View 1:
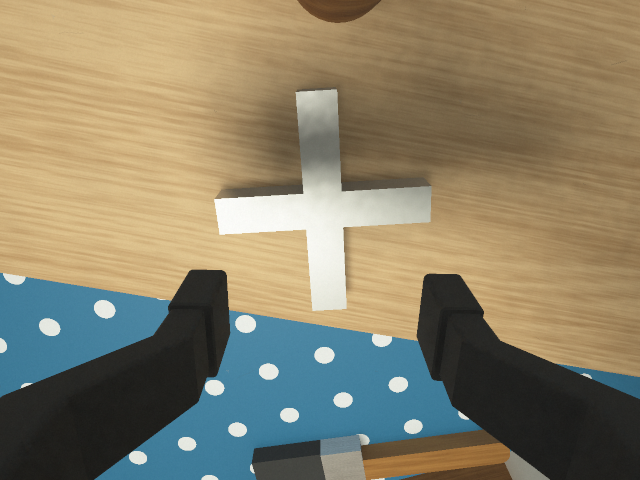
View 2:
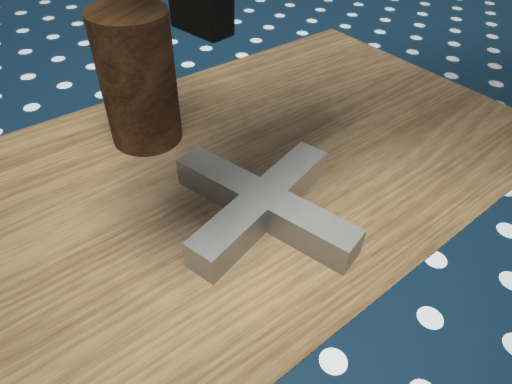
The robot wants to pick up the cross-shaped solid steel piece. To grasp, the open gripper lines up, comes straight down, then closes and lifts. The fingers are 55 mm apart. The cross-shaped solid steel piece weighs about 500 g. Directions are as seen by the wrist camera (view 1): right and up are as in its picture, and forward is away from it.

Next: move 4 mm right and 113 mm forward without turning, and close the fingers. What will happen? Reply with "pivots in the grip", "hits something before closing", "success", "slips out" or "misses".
success
